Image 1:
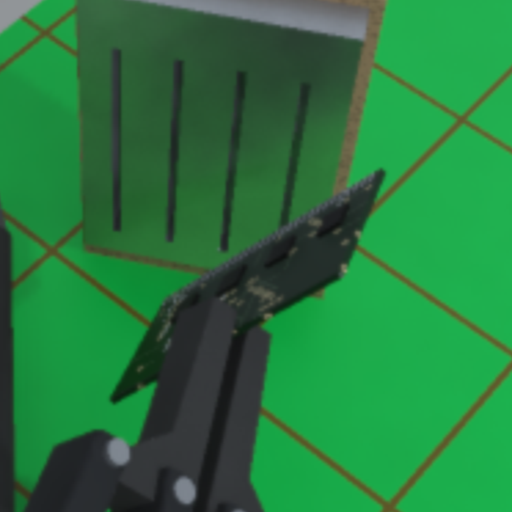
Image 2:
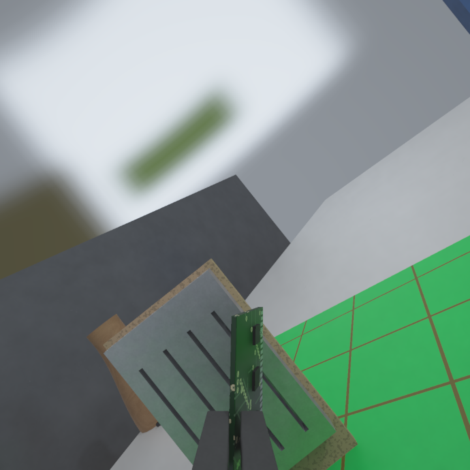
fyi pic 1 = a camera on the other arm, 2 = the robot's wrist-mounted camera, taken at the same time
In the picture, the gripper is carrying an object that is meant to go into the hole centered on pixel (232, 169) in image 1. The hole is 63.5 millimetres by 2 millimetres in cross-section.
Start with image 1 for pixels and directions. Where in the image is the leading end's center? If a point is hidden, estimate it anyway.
(268, 239)
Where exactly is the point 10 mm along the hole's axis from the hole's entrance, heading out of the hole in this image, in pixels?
(222, 205)
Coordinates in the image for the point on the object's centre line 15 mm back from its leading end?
(248, 280)
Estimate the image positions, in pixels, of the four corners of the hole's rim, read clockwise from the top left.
(237, 73), (246, 74), (227, 251), (219, 249)
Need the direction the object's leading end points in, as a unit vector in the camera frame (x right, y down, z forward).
[0.35, -0.57, 0.75]
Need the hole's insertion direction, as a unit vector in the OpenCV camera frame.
[0.23, -0.80, 0.55]
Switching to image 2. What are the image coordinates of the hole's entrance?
(235, 390)
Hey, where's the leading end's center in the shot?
(260, 394)
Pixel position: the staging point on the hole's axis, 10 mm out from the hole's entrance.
(235, 403)
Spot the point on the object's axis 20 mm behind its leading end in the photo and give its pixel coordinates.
(246, 417)
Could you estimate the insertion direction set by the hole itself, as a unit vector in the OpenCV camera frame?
[0.00, 0.00, 1.00]
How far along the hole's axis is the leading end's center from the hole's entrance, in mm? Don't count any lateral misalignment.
16 mm
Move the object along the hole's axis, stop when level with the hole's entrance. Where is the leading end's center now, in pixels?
(257, 375)
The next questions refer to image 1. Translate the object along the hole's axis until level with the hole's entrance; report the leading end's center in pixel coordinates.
(281, 180)
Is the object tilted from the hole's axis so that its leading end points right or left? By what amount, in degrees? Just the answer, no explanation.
9 degrees right
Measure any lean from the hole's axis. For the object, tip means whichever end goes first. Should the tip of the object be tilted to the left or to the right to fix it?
The tip should be tilted to the left.
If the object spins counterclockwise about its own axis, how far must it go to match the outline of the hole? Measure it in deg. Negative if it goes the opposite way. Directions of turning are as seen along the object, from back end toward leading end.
39
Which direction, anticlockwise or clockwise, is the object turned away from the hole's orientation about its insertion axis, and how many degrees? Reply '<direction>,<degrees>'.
clockwise,39
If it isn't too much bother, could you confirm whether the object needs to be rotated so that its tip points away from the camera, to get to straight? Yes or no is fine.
No
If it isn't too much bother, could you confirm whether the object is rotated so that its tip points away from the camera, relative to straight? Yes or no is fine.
Yes
